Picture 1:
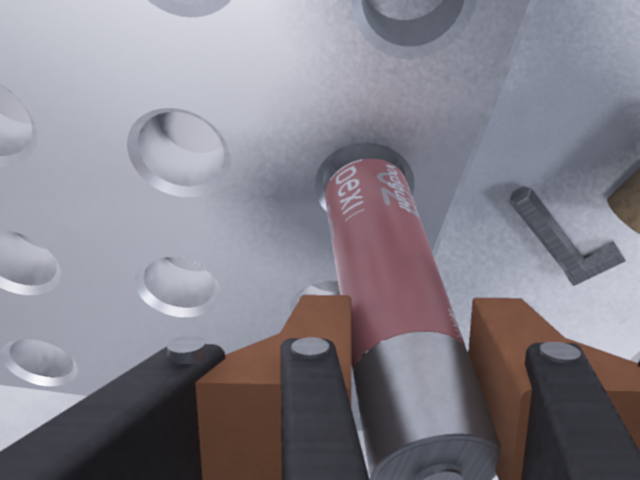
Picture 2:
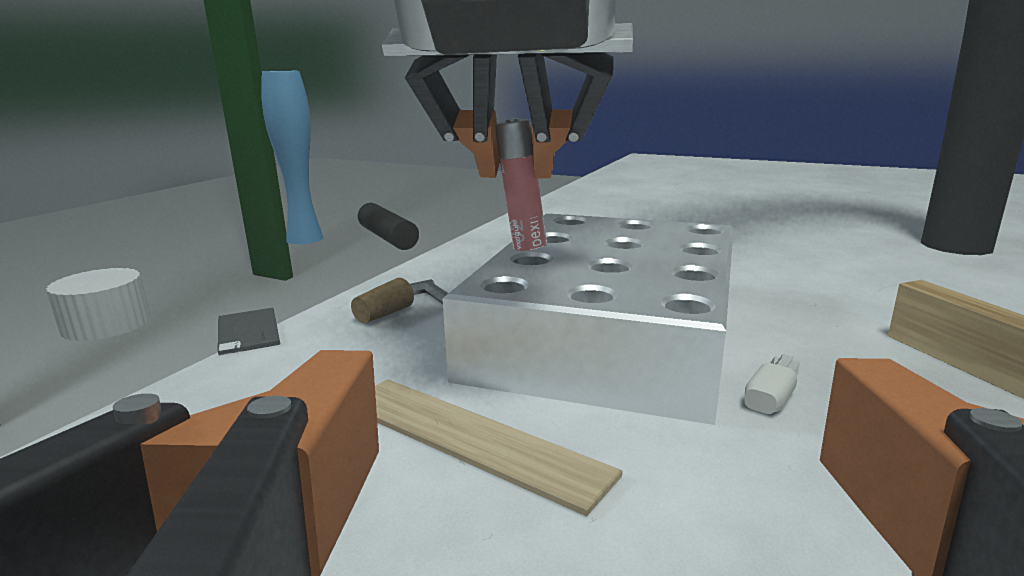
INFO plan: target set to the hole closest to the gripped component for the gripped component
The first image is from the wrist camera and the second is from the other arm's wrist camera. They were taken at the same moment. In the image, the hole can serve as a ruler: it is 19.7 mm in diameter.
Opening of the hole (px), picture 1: (364, 186)
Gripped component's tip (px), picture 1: (366, 193)
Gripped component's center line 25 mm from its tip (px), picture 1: (386, 270)
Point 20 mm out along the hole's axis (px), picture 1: (365, 240)
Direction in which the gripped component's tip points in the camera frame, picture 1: [-0.11, -0.65, 0.76]
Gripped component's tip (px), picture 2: (530, 246)
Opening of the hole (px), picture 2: (531, 258)
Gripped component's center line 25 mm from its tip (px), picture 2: (523, 200)
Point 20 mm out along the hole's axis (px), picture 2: (531, 222)
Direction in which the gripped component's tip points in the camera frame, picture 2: [0.15, 0.93, 0.34]
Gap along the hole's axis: 8.1 mm
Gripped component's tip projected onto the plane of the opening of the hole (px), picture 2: (530, 260)
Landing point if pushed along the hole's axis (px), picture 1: (365, 173)
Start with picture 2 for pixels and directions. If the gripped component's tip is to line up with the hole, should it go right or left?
Right
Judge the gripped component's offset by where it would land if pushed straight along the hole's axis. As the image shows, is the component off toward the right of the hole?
No
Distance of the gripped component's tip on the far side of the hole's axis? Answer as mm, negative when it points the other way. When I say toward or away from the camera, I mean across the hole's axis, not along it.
-3.6
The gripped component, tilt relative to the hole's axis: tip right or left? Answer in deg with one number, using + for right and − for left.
8
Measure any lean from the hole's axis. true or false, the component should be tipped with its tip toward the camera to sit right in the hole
false
